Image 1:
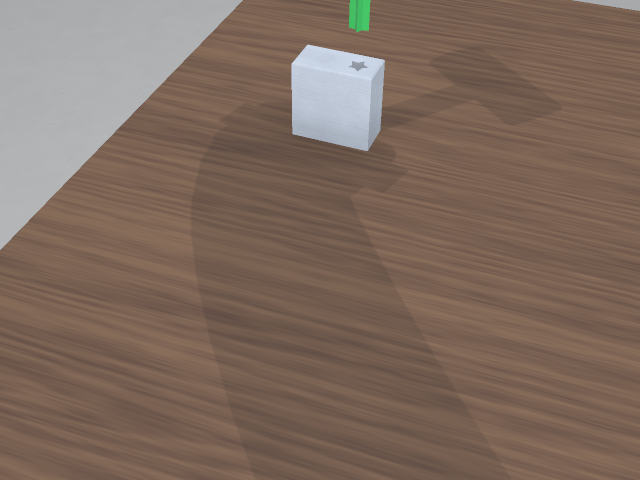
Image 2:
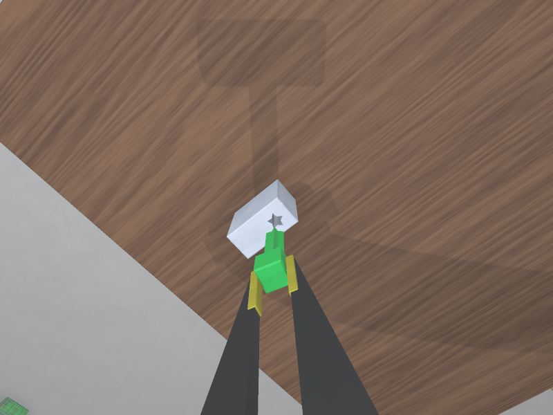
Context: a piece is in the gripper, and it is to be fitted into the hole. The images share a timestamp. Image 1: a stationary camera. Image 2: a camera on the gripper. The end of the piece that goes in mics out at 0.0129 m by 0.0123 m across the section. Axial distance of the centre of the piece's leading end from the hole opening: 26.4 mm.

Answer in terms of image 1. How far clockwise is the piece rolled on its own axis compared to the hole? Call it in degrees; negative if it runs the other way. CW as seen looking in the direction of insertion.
15.1

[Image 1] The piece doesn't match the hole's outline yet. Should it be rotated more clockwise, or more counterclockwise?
It should be rotated more counterclockwise.

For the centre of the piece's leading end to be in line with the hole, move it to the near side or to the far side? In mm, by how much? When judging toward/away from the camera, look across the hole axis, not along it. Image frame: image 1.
Near side, 0.2 mm
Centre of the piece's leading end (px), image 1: [359, 28]
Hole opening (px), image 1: [358, 65]
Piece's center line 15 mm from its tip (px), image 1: [360, 5]
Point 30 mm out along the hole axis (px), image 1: [359, 22]
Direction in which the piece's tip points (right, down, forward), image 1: [-0.01, 0.76, 0.65]
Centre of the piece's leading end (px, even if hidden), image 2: [275, 234]
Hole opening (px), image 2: [275, 220]
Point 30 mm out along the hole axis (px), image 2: [275, 236]
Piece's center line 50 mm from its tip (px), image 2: [273, 270]
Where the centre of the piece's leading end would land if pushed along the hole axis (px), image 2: [275, 220]
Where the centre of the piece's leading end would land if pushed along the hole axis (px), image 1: [358, 65]
